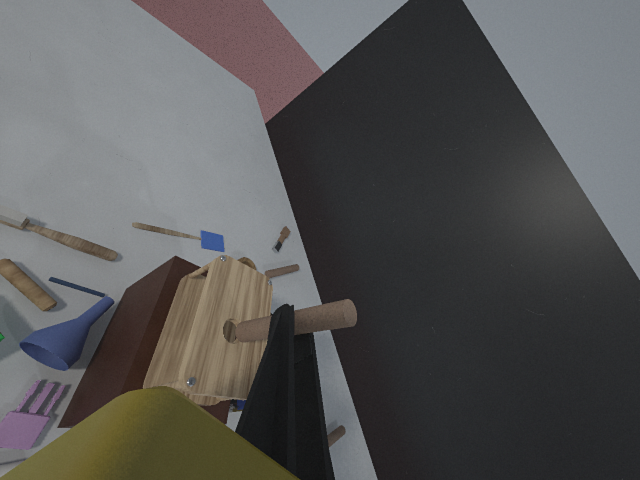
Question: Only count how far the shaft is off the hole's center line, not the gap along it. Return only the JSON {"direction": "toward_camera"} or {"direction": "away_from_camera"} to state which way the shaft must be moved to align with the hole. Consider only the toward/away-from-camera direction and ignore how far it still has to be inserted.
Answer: {"direction": "toward_camera"}
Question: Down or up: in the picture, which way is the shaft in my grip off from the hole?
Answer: down
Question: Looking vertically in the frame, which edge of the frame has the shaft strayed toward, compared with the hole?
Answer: The bottom edge
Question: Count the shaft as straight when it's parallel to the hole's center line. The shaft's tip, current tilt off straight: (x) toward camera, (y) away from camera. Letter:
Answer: y
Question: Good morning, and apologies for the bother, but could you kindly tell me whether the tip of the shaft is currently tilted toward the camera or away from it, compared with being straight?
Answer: Away
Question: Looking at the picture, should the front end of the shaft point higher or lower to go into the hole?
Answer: lower
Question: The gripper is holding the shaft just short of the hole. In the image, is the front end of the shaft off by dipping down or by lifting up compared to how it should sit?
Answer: up
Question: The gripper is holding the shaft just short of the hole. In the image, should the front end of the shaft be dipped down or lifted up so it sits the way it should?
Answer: down
